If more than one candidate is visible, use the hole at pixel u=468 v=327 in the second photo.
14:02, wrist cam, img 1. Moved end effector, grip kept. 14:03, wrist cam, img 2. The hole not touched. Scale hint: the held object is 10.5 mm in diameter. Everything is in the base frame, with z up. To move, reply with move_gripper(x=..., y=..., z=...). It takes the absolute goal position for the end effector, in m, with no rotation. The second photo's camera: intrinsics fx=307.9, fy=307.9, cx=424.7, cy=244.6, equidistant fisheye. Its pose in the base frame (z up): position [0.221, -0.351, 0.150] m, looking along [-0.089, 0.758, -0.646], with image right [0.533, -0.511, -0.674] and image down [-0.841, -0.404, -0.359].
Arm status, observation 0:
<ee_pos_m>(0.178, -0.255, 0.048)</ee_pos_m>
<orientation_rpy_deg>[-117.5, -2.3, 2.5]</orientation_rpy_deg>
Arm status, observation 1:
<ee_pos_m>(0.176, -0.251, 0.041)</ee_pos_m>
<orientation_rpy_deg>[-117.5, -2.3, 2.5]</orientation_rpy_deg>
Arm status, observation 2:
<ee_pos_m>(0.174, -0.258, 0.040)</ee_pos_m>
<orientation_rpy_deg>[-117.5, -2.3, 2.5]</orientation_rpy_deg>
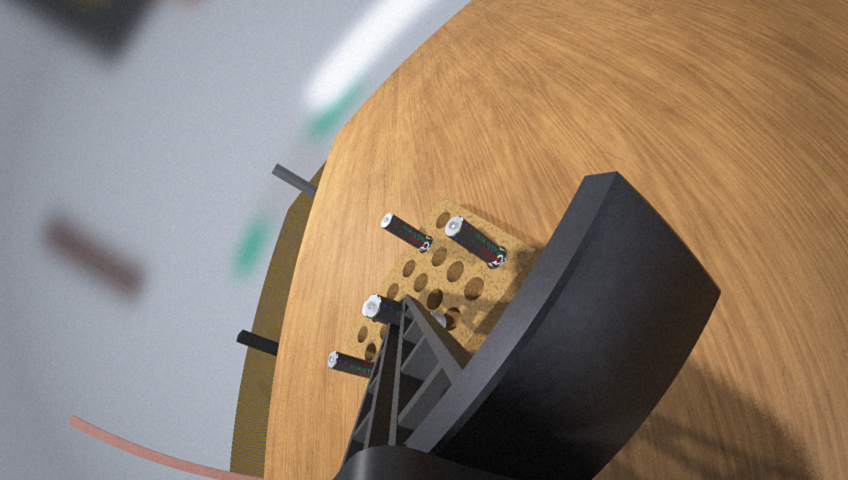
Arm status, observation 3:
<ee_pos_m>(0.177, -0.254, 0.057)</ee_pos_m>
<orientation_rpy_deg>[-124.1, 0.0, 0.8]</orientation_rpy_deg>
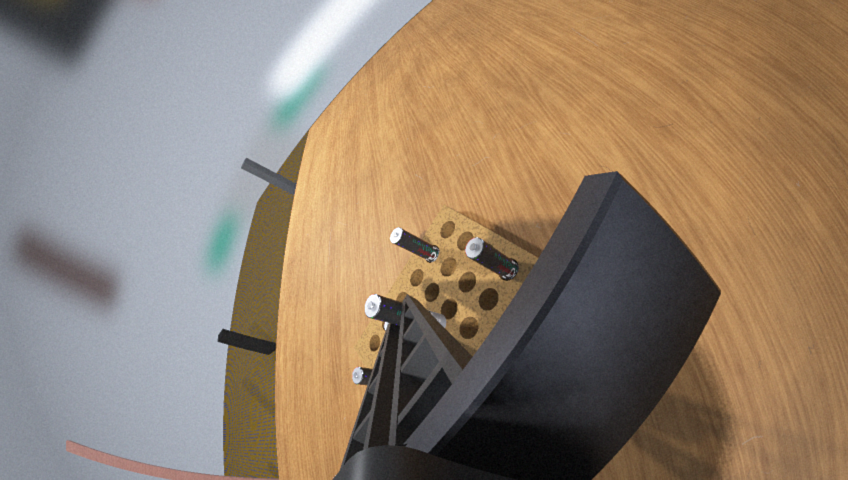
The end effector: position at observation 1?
(0.176, -0.251, 0.041)
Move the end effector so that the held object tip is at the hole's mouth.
move_gripper(x=0.181, y=-0.258, z=0.038)
